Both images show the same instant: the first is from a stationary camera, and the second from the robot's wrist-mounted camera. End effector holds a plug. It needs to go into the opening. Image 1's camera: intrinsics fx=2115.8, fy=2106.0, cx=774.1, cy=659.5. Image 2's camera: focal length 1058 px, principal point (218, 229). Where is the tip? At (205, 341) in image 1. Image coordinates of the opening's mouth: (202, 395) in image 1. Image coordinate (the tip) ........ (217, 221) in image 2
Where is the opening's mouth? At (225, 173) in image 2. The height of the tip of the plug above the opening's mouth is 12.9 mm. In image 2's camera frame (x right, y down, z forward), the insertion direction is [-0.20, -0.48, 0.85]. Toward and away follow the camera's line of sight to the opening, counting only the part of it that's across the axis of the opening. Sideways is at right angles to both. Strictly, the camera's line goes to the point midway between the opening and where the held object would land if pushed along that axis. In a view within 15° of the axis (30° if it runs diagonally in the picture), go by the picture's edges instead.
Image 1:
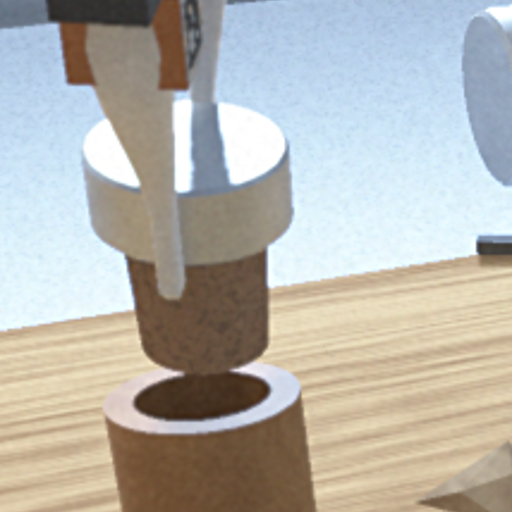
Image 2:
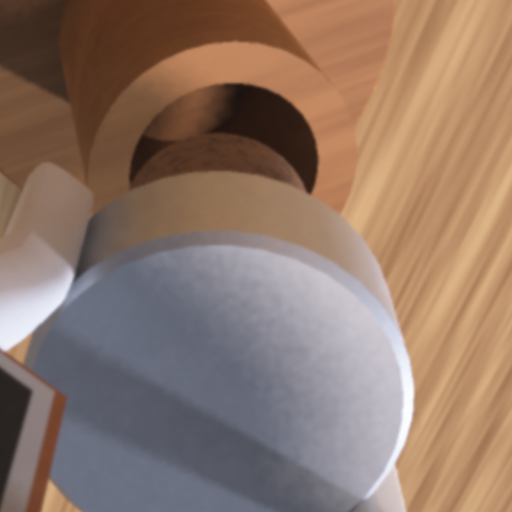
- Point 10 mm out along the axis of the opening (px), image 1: (195, 350)
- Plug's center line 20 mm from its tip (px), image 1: (196, 254)
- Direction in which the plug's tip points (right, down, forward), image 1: [-0.08, 0.76, 0.64]
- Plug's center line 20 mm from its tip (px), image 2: (216, 293)
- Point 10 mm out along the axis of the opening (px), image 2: (239, 205)
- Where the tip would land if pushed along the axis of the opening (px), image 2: (199, 178)
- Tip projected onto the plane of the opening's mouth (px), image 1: (214, 399)
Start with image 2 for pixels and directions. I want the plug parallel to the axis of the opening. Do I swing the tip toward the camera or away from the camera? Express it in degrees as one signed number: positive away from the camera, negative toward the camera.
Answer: -7.8
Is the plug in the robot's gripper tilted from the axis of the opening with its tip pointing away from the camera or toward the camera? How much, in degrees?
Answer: 7.8° away
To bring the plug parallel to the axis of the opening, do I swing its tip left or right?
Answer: Left
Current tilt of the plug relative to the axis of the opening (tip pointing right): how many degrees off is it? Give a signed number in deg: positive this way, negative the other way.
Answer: 9.2
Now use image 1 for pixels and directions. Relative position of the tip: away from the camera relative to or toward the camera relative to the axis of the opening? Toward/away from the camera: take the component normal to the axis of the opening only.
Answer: Toward
